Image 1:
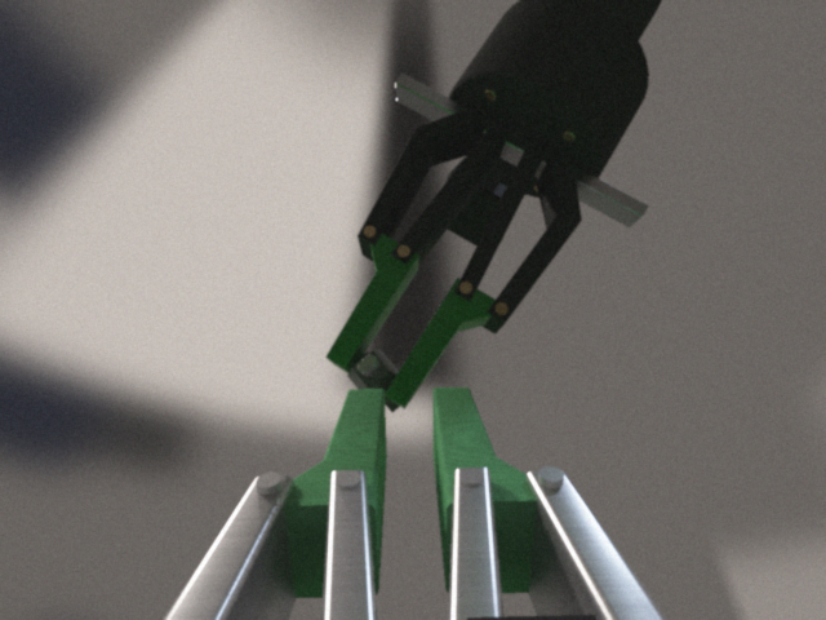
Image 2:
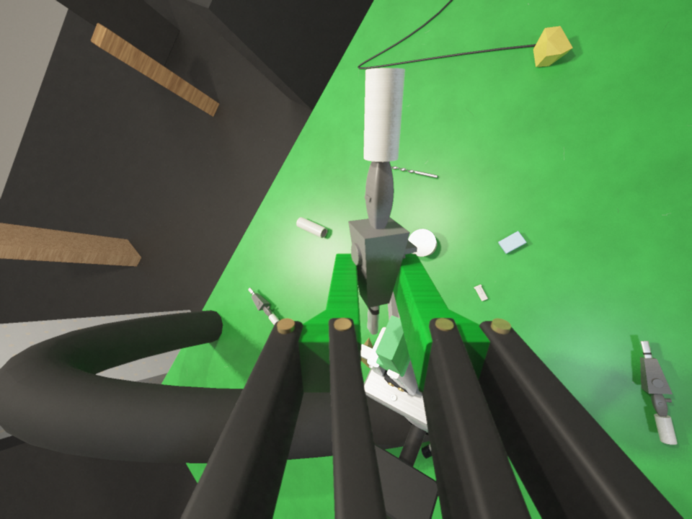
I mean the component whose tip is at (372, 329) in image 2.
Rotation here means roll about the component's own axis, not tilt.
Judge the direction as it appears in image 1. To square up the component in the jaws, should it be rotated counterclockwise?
yes
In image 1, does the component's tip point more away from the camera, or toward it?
toward
